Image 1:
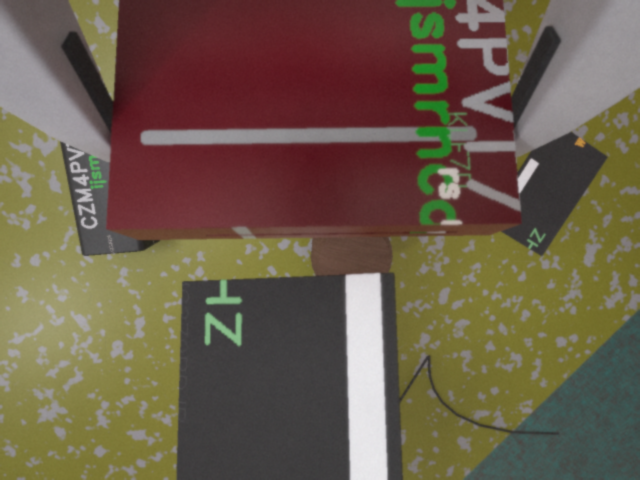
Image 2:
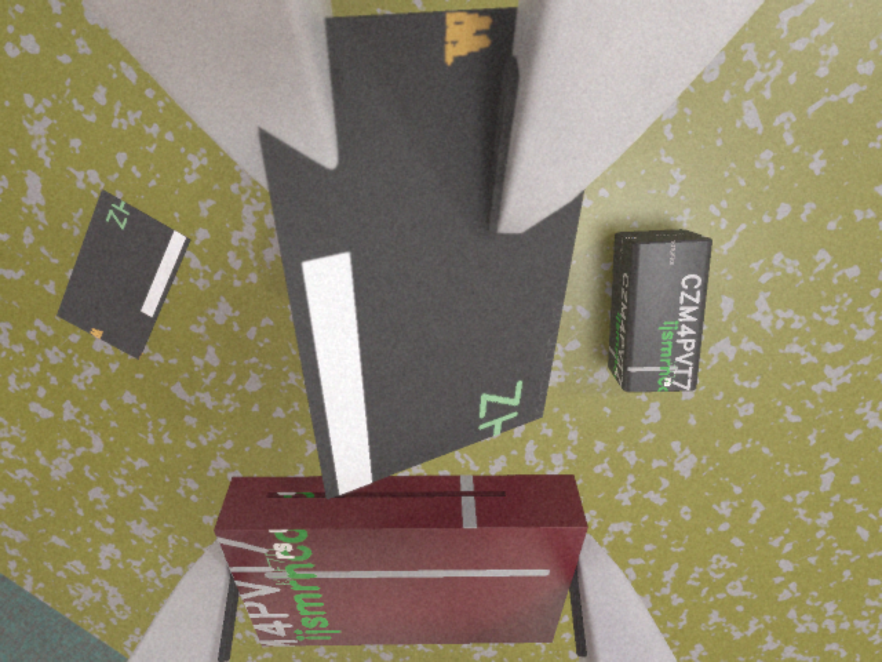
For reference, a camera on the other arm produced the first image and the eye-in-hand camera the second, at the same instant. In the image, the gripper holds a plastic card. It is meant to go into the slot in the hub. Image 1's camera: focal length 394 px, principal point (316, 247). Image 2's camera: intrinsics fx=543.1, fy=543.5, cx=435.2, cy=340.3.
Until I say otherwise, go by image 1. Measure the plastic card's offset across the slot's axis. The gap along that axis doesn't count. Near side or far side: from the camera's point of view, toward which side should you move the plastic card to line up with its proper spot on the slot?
Near side
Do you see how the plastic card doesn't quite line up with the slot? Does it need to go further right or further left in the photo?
It needs to go further right.
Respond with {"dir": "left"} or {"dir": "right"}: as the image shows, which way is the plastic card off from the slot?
{"dir": "left"}
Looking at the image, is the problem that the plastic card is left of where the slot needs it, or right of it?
It's left of it.
